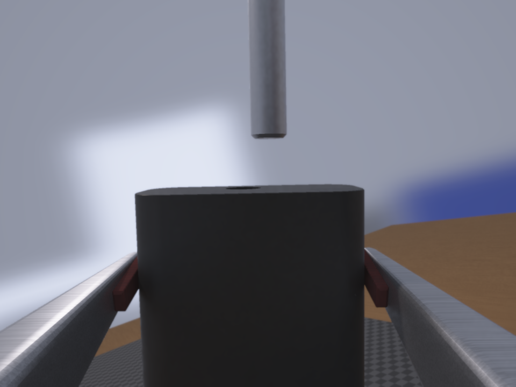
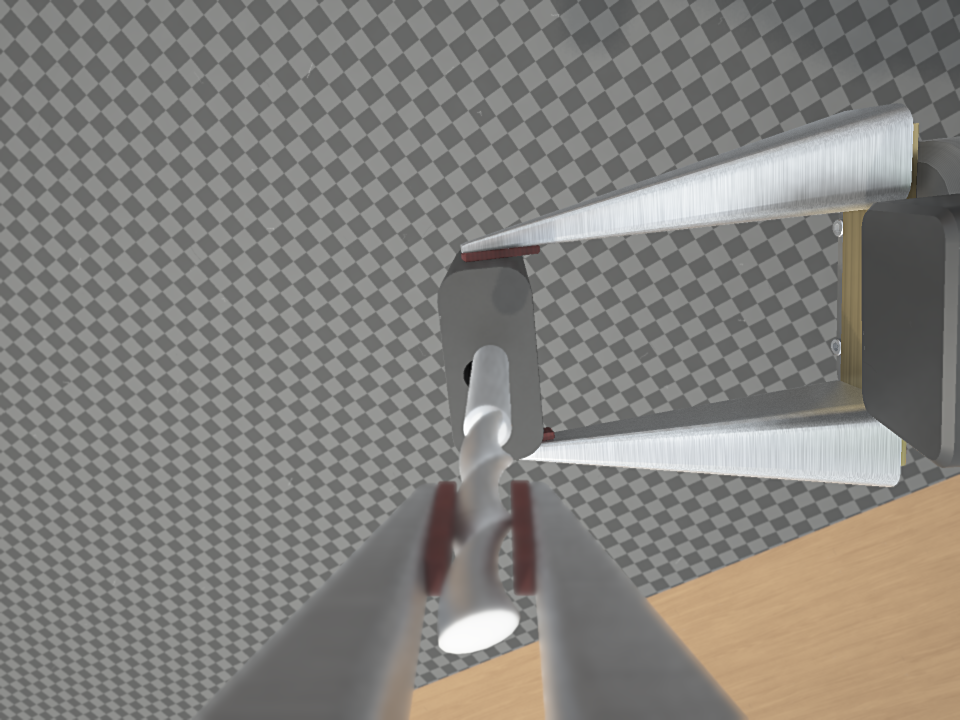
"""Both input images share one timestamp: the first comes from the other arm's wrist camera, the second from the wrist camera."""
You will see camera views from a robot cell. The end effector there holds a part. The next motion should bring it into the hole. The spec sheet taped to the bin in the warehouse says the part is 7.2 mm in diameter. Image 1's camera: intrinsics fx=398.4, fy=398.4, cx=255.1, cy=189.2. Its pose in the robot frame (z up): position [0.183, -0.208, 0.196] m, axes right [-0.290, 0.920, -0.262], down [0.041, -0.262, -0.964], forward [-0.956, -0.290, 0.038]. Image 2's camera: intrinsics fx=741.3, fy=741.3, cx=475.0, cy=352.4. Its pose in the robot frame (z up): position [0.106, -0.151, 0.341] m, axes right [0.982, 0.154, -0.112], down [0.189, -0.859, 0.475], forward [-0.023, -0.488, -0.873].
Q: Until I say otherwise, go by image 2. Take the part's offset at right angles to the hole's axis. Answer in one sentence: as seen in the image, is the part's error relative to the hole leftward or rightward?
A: Its error is rightward.

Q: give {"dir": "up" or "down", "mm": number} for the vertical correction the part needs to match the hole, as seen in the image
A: {"dir": "down", "mm": 5.8}

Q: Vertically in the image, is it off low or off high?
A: High
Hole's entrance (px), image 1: [243, 188]
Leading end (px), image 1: [268, 138]
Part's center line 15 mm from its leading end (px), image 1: [267, 61]
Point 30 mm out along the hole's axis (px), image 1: [239, 41]
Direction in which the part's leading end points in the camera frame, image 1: [0.02, 1.00, 0.08]
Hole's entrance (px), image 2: [480, 375]
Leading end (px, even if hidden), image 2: [490, 361]
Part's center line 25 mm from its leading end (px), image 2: [489, 397]
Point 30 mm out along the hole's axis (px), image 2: [475, 419]
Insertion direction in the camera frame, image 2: [0.03, -0.24, 0.97]
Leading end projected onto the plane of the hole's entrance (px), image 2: [491, 349]
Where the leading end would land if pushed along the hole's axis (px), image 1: [269, 188]
